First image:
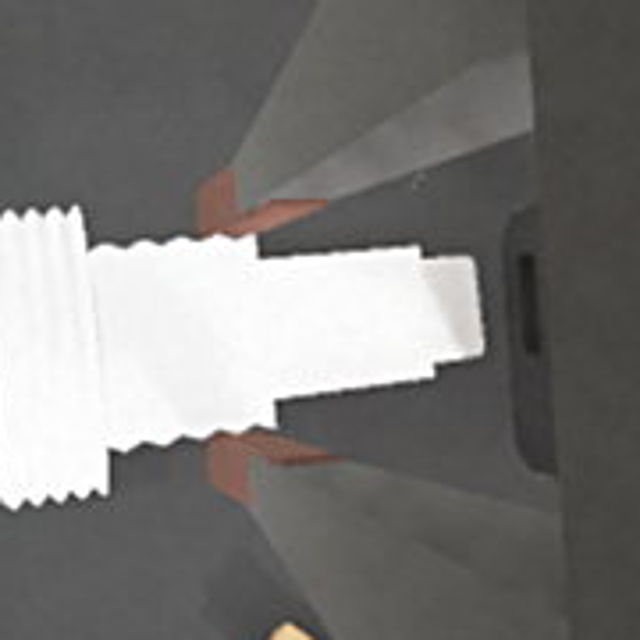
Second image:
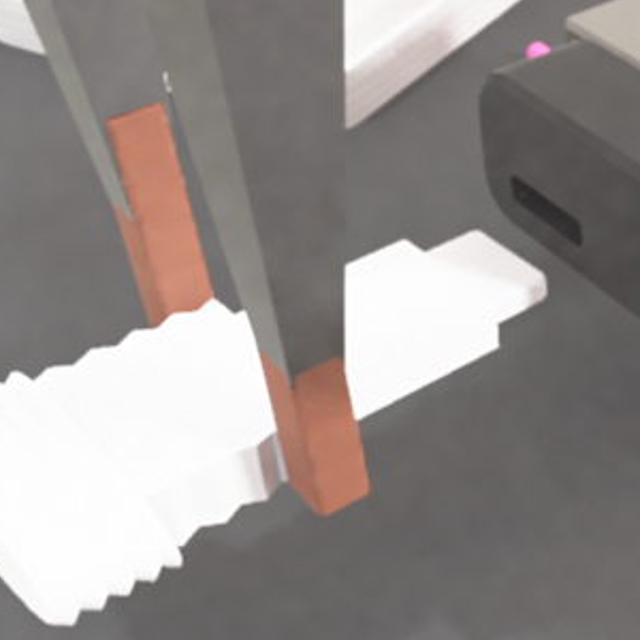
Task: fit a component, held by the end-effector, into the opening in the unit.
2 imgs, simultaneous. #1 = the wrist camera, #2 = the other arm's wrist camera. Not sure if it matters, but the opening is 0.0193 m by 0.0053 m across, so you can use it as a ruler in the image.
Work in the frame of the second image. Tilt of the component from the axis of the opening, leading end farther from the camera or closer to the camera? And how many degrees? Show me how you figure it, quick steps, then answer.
If it were straight, the component would be seen about 64° from end-on
It's seen about 60° from end-on
Its rear end leans 64 - 60 = 4° closer to the camera, so its leading end points farther from the camera
Final answer: Farther, 4 degrees
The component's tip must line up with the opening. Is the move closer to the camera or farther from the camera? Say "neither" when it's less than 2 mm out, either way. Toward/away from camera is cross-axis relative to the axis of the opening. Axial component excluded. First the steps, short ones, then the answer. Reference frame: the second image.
The second image: leading end at (510, 263), opening at (545, 210)
The first image: leading end at (471, 305), opening at (529, 305)
Let g be the gap along the axis, d the offset away from the second image's camera, and s the offset downward in the second image
s ≈ 5.4 mm
In the second image it looks 8.9 mm out along the axis: 0.89 g + 0.46 d - 0.01 s = 8.9
In the first image it looks -0.3 mm across the axis (down is positive): -0.75 d + 0.66 s = -0.3
Solving: g = 7.4 mm, d = 5.2 mm
Final answer: Closer
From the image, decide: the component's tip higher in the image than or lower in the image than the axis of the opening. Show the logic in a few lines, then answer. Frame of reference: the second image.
Leading end at (510, 263), opening at (545, 210)
Gap along the axis ≈ 7.3 mm
Pushed straight in, it lands at (546, 246)
Its miss has a component of 33.4 px down in the image
Scale that way ≈ 6.14 px/mm
Offset = 33.4 / 6.14 = 5.4 mm
Final answer: Lower
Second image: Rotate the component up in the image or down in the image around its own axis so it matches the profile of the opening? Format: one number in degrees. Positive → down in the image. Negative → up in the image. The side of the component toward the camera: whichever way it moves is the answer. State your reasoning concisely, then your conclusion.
Across its leading end, its midline runs from (510, 252) to (511, 274)
Matched to the opening, that would run from (510, 252) to (511, 274)
So it's rolled about 0°
Final answer: 0
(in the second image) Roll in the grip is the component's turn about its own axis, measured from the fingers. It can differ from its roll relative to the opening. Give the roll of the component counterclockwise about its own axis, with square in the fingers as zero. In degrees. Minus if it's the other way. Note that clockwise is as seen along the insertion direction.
0
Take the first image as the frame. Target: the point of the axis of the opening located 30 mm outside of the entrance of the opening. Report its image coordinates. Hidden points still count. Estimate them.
(378, 311)
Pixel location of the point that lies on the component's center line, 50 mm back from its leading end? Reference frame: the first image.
(220, 334)
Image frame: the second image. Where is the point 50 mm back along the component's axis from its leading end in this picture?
(238, 394)
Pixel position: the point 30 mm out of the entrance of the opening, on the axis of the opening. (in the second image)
(386, 281)
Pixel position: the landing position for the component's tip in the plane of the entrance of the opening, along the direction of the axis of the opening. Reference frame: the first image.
(506, 304)
